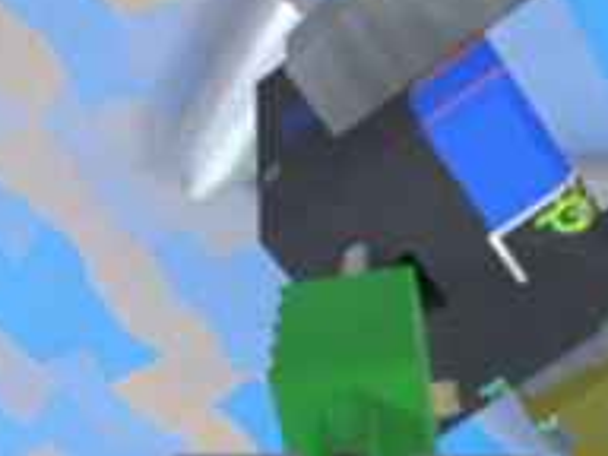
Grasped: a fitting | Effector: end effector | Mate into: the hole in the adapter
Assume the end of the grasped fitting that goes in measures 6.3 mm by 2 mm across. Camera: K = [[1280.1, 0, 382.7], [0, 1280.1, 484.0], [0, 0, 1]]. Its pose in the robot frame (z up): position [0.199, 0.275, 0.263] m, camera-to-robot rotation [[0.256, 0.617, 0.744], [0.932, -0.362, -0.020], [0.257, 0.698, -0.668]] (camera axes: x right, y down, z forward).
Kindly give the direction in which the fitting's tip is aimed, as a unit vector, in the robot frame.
[0.31, 0.16, -0.94]
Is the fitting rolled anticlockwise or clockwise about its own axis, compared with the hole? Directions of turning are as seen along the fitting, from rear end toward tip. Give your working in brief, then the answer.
Across its tip, its midline runs from [348, 276] to [370, 272]
Matched to the hole, that would run from [350, 280] to [368, 268]
So it's rolled about 26° clockwise
Final answer: clockwise
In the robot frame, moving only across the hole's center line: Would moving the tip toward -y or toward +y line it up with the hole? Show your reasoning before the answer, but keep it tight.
Move to the right ≈ 5.2 mm, along [0.07, 0.99, 0.11]
Move away from the viewer ≈ 2.6 mm, along [0.96, -0.10, 0.27]
y: 5.2 × 0.99 + 2.6 × -0.1 = 4.9 mm
Final answer: +y
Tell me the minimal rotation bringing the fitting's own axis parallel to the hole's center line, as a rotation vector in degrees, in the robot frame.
[-4, 2, -1]
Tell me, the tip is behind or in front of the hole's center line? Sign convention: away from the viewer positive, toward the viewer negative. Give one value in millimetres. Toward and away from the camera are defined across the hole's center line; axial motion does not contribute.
-2.6
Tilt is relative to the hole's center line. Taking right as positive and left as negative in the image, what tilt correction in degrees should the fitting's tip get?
-4°
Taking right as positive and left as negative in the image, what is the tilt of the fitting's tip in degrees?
4°
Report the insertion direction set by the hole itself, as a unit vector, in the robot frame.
[0.28, 0.09, -0.96]
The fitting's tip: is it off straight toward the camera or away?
Away, by 2°.
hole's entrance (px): [417, 284]
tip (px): [359, 274]
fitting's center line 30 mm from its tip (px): [358, 428]
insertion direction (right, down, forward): [-0.09, -0.53, 0.84]
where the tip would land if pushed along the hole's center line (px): [359, 273]
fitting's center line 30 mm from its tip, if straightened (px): [390, 431]
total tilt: 5°
